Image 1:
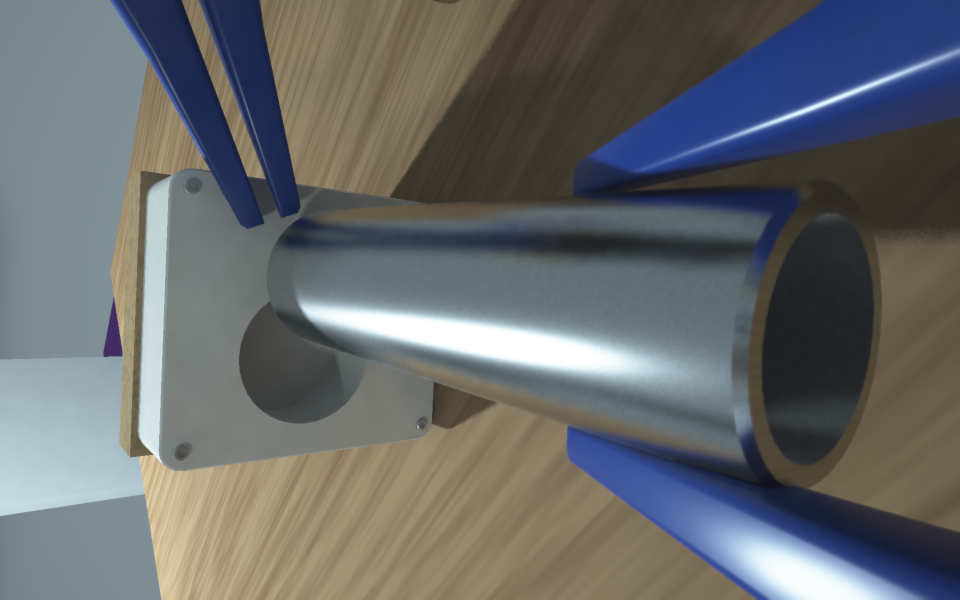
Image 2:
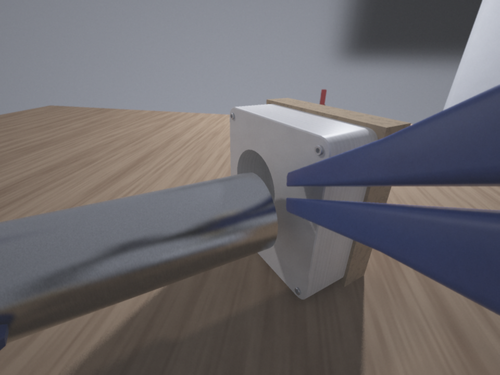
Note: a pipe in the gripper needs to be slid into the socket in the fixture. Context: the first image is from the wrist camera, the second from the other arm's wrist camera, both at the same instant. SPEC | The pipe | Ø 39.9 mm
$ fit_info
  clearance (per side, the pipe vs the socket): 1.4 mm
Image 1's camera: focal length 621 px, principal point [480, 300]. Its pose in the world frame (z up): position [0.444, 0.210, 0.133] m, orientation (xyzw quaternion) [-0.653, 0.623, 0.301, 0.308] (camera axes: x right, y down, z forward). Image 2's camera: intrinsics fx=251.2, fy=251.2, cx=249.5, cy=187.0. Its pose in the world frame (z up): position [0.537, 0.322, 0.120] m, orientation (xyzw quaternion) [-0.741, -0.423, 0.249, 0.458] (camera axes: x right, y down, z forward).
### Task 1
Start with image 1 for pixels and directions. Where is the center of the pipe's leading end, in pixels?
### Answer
[332, 277]
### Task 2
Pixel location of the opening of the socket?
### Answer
[307, 356]
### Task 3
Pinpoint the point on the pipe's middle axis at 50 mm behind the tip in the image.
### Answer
[426, 289]
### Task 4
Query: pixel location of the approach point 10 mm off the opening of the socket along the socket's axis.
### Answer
[321, 359]
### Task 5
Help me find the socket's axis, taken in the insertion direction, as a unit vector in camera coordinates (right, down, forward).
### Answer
[-0.63, -0.03, 0.78]
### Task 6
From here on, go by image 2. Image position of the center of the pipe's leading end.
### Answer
[255, 210]
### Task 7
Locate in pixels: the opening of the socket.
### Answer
[253, 184]
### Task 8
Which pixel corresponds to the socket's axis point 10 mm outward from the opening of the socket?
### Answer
[239, 188]
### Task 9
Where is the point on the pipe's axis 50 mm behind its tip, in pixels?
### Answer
[153, 239]
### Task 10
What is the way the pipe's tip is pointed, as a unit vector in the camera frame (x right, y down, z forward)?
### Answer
[0.88, -0.20, 0.43]
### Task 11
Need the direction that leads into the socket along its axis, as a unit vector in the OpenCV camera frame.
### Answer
[0.86, -0.22, 0.47]
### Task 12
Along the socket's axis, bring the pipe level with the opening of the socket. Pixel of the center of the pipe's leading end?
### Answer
[278, 203]
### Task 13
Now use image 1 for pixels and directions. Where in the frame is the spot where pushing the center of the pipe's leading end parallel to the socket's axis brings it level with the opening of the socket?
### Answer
[312, 277]
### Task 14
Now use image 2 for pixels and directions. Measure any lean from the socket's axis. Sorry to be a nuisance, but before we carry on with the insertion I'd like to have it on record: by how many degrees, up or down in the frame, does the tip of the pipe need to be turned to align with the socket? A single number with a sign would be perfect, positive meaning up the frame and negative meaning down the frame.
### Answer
+2°
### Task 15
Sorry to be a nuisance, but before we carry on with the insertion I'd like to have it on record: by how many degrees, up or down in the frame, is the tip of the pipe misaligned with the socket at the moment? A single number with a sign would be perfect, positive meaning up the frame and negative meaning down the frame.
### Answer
-2°
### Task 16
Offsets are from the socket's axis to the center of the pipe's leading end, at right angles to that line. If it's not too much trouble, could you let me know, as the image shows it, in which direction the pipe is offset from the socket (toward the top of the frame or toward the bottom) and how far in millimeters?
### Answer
Toward the bottom of the frame, 14.3 mm
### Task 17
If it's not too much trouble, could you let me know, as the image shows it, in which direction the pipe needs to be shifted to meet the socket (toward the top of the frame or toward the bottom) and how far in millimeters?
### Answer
Toward the top of the frame, 14.3 mm
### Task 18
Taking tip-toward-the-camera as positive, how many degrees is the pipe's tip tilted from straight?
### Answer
2 degrees
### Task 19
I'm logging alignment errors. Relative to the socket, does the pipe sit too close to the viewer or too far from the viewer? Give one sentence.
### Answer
It sits too close to the viewer.
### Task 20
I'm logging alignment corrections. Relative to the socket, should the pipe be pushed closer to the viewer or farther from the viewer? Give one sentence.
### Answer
It should be pushed farther from the viewer.
